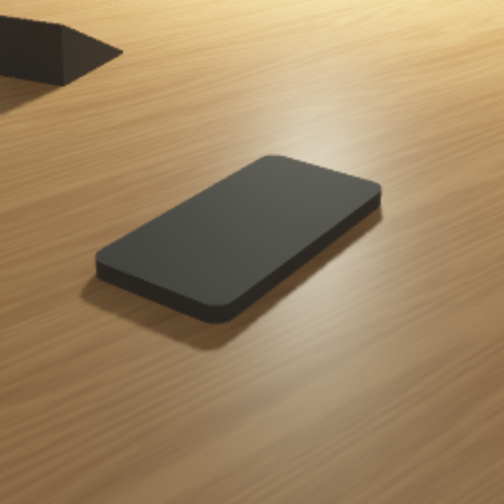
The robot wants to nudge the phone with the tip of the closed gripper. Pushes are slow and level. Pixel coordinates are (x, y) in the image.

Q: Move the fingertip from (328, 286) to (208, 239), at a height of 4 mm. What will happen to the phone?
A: It slides, and turns clockwise by about 30° (seen from above).
